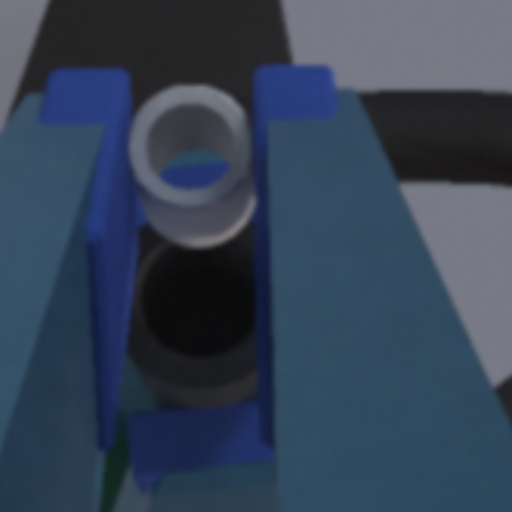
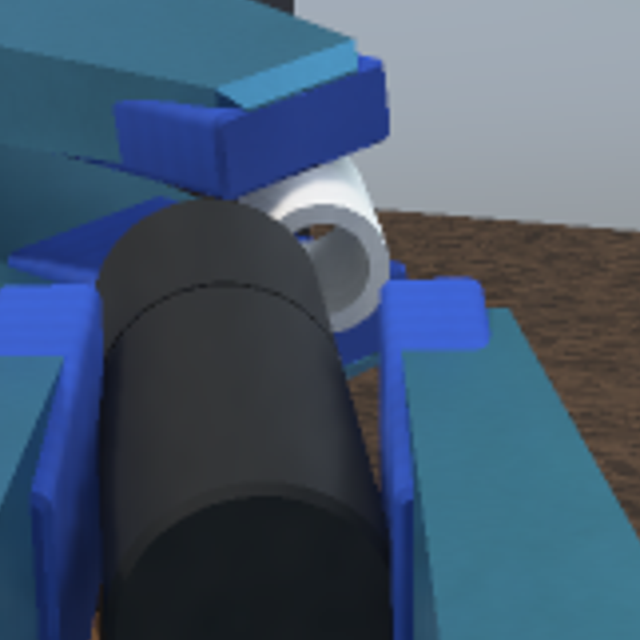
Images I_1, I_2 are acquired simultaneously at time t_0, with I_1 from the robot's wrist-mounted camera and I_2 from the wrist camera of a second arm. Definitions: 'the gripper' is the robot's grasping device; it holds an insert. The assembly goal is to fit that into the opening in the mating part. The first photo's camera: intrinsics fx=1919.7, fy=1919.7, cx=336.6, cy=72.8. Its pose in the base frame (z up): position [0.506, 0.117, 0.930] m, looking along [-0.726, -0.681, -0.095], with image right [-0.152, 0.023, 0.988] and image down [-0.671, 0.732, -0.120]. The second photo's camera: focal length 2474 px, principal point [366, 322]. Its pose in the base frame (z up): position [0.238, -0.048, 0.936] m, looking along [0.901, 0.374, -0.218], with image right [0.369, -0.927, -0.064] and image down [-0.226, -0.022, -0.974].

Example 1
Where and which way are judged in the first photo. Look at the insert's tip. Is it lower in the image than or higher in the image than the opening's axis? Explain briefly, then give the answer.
Leading end at [198, 189], opening at [200, 296]
Gap along the axis ≈ 4.0 mm
Pushed straight in, it lands at [200, 199]
Its miss has a component of 96.8 px toward the top of the picture
Scale that way ≈ 12.04 px/mm
Offset = 96.8 / 12.04 = 8.0 mm
Answer: higher
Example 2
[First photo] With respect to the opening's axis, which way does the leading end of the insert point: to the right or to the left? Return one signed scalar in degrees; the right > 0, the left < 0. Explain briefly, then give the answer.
Leading end at [198, 189]
10 mm back along its center line: [193, 161]
If it were straight, that would be at [193, 161]
The difference has a component of 0.0 px to the right
At about 13.25 px/mm, that's 0.0 / 13.25 = 0.0 mm
Its back end leans asin(0.0 / 10) = 0° that way
Answer: 0
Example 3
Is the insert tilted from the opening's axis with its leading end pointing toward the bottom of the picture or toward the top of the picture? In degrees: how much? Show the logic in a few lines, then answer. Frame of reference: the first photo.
Leading end at [198, 189]
10 mm back along its center line: [193, 161]
If it were straight, that would be at [193, 161]
The difference has a component of 0.0 px toward the bottom of the picture
At about 12.92 px/mm, that's 0.0 / 12.92 = 0.0 mm
Its back end leans asin(0.0 / 10) = 0° that way
Answer: 0 degrees
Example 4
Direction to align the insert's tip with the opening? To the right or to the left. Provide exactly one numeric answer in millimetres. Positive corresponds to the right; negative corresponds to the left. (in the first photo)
0.2
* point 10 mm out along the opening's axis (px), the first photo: [195, 275]
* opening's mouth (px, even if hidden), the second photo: [207, 308]
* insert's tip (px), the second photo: [321, 269]
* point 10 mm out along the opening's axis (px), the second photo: [199, 257]
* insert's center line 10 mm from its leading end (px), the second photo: [307, 222]
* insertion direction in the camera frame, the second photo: [0.12, 0.36, -0.93]
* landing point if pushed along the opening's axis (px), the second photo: [327, 290]
